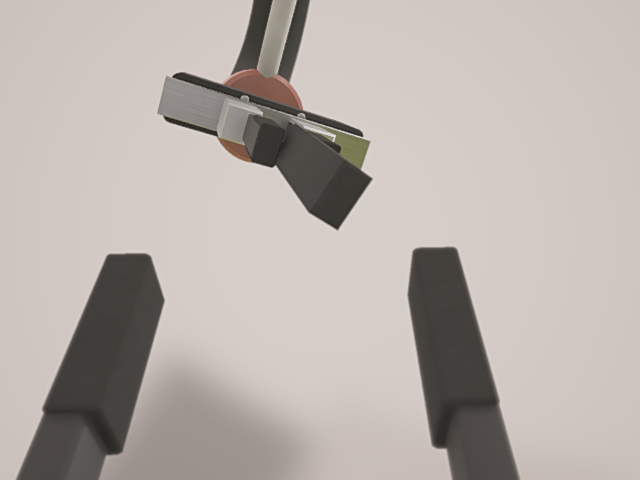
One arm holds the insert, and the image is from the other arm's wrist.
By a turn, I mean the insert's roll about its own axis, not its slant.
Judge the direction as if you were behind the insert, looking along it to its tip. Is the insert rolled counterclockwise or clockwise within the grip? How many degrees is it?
counterclockwise, 16 degrees
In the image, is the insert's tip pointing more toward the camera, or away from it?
toward
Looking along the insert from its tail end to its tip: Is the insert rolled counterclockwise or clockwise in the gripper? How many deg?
counterclockwise, 16 degrees
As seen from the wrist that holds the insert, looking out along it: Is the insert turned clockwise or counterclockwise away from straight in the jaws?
counterclockwise
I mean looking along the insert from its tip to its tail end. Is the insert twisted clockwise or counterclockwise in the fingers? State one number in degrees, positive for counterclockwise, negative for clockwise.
-16
